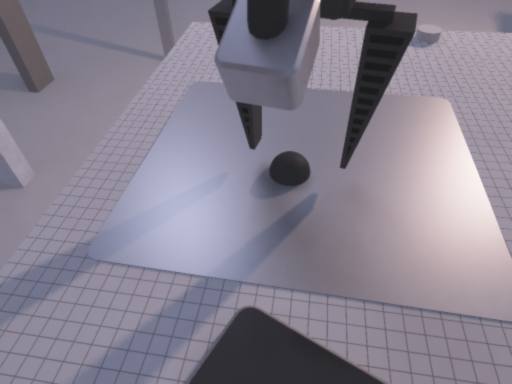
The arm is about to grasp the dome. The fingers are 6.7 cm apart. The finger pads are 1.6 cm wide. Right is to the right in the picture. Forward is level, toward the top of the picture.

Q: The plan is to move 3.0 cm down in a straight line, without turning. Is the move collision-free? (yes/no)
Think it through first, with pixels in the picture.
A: Path of the gripper's tip: (298, 152) to (296, 180)
Height above the table: 1.6 cm to -1.4 cm
After 1.6 cm, a finger hits the table at (250, 164).
Answer: no
